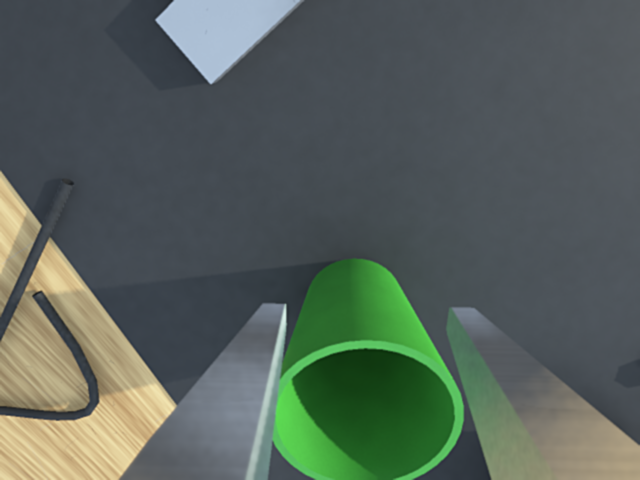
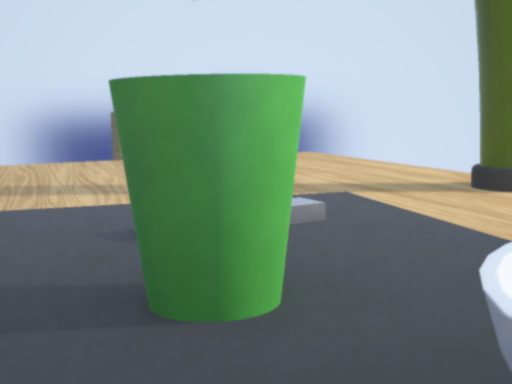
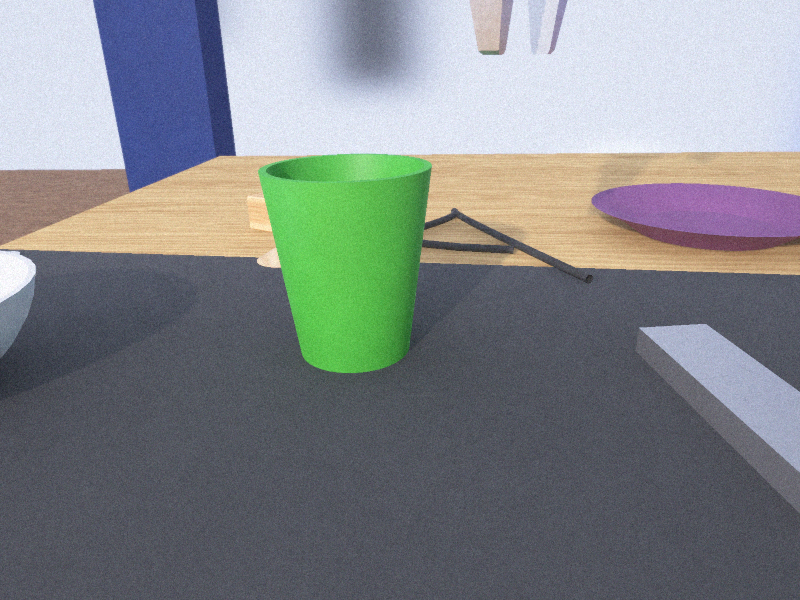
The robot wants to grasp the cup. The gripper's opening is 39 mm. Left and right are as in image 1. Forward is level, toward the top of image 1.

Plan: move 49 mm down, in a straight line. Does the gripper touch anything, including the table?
No

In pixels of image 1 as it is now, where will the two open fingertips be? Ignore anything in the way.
(298, 234) and (413, 236)

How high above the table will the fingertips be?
89 mm
